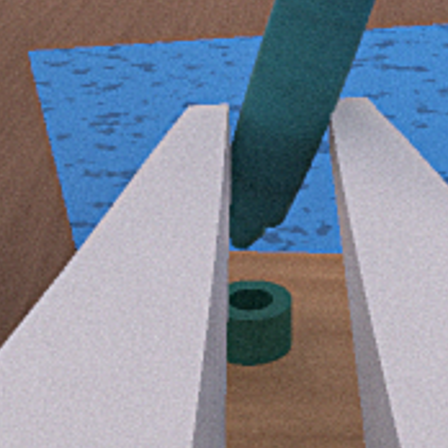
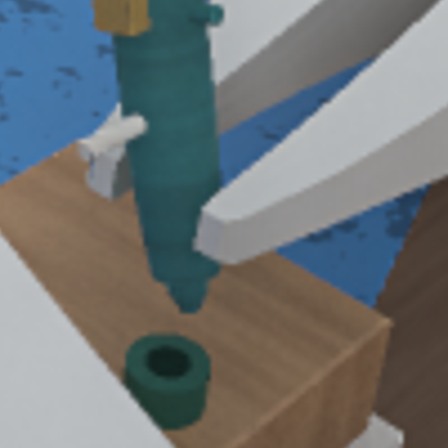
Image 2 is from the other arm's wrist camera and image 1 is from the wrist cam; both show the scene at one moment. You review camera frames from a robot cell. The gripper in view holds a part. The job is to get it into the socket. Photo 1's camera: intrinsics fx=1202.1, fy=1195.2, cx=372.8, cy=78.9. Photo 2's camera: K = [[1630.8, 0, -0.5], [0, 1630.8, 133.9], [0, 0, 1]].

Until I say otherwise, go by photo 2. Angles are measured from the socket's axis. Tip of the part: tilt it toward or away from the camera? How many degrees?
Away, 13°
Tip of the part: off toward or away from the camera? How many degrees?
Toward, 13°
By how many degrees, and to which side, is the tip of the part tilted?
12° to the right
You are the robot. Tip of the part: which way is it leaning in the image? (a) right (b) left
a
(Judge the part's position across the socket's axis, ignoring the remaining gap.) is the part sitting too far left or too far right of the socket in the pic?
too far right
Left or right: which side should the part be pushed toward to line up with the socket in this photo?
left
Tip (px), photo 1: (239, 244)
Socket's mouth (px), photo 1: (250, 299)
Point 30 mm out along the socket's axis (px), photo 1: (250, 56)
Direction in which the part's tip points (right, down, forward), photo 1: [-0.33, 0.88, 0.35]
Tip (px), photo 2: (190, 310)
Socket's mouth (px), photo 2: (168, 362)
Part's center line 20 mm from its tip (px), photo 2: (172, 142)
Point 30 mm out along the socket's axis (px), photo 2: (194, 147)
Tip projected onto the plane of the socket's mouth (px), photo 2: (183, 361)
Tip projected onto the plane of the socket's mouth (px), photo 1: (239, 304)
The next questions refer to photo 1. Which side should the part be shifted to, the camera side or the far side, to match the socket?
The far side, 1.2 mm.
